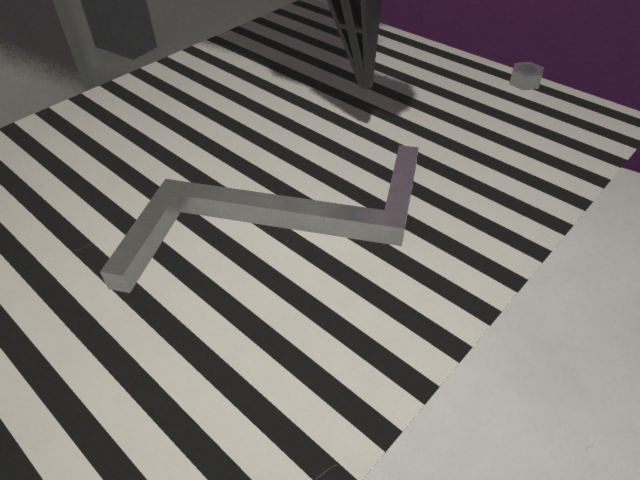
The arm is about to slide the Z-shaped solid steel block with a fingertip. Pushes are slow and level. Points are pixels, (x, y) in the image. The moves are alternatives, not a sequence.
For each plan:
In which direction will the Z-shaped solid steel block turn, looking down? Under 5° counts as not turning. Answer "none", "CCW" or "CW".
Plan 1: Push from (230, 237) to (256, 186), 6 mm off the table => CW
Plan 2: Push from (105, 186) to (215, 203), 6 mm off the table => none
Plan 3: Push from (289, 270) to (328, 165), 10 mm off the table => CCW
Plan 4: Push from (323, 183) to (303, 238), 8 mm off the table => CW
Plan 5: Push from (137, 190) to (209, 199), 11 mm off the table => none
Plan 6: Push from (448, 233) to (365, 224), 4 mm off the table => none
